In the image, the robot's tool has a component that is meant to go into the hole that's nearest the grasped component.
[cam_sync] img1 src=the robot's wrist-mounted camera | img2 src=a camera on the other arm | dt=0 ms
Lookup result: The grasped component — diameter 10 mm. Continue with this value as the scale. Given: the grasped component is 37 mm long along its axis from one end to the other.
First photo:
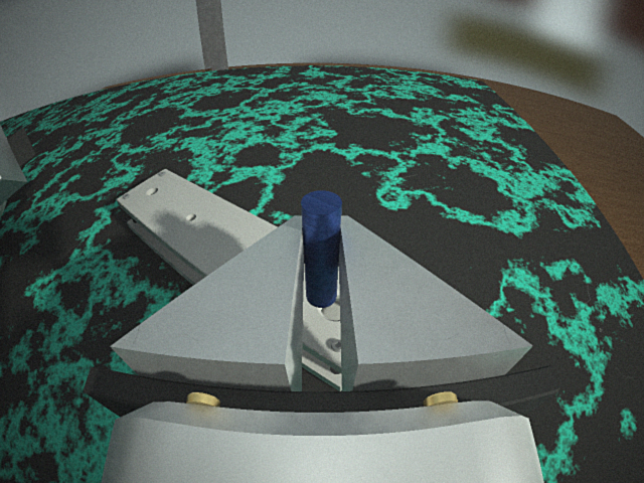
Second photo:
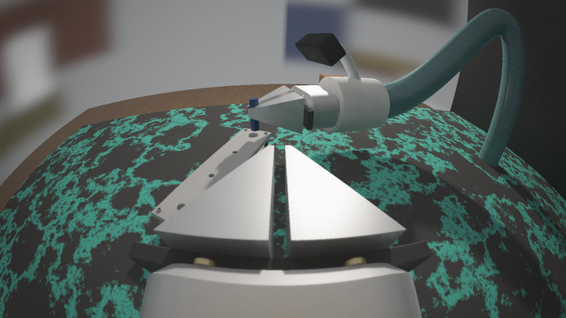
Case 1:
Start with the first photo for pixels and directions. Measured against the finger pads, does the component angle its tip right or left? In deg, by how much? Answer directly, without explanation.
0°

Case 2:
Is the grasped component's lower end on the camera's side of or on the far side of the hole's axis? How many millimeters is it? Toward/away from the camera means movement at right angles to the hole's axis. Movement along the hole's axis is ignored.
Camera's side, 2.4 mm

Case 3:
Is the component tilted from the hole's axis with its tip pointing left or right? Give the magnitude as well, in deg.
Left, 1°
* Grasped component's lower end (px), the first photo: (321, 295)
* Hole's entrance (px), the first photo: (335, 305)
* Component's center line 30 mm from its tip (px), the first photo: (321, 224)
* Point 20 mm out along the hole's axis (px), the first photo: (336, 268)
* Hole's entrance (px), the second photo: (252, 135)
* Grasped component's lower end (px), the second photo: (255, 129)
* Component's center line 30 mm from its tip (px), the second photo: (253, 104)
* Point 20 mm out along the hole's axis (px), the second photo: (252, 119)
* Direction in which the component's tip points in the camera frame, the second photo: [-0.01, 0.85, 0.53]
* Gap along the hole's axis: 9.2 mm
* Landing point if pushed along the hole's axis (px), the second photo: (255, 136)
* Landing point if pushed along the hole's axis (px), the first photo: (322, 311)

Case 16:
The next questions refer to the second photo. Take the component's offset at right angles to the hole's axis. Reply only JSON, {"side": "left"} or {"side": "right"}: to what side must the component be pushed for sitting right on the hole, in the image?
{"side": "left"}
